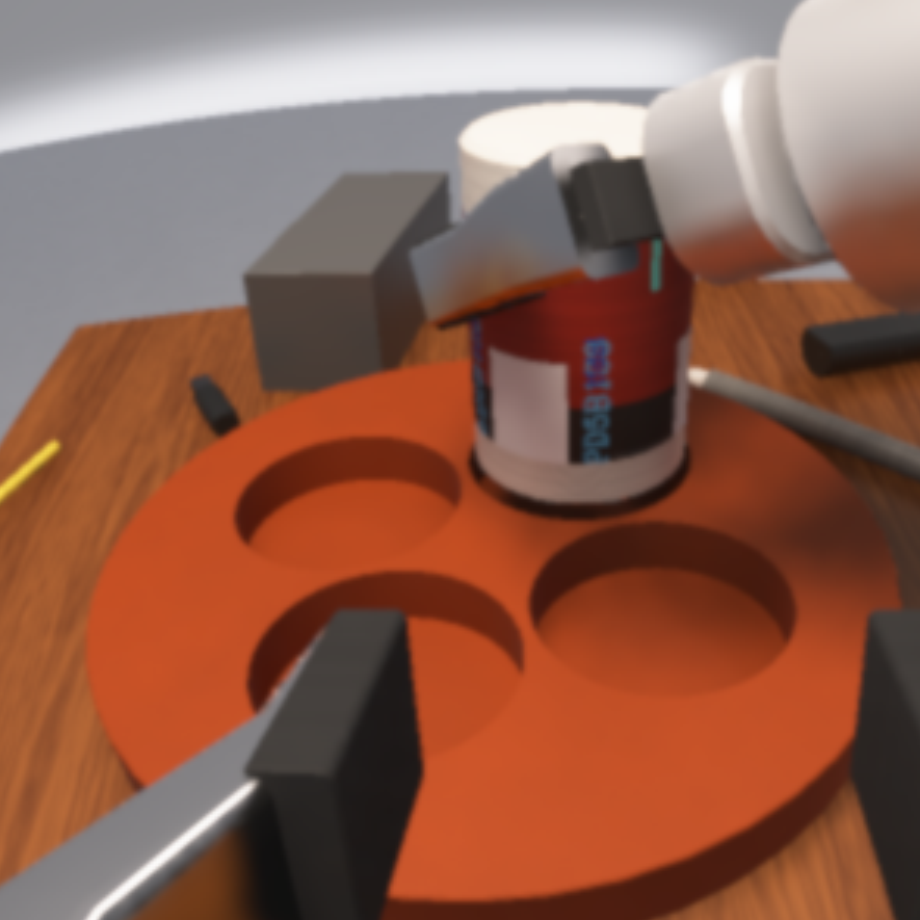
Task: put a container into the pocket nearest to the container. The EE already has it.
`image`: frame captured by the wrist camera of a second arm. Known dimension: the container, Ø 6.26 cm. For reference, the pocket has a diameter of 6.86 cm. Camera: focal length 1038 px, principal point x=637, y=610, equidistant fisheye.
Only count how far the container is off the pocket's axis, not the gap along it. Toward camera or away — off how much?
3 mm toward the camera.
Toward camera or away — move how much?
3 mm away from the camera.
